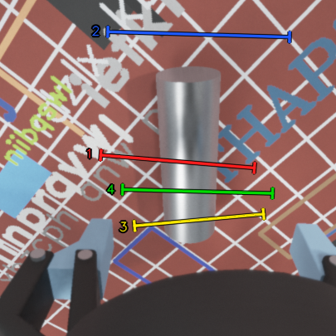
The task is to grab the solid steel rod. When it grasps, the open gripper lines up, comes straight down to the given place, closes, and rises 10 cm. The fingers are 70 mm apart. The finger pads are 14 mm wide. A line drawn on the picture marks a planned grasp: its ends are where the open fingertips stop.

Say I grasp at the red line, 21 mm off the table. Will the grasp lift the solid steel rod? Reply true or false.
false
